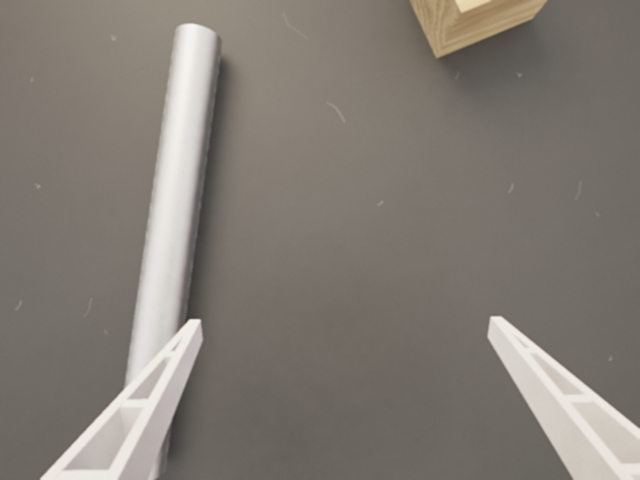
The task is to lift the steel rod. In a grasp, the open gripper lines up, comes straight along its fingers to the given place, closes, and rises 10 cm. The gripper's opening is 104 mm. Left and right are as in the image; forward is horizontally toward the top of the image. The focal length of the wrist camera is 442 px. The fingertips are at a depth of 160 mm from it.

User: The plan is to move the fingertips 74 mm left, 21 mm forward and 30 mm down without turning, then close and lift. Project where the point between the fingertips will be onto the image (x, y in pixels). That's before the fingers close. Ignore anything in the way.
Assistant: (170, 271)

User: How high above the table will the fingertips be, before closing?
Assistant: 8 mm

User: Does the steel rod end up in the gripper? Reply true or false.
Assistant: true
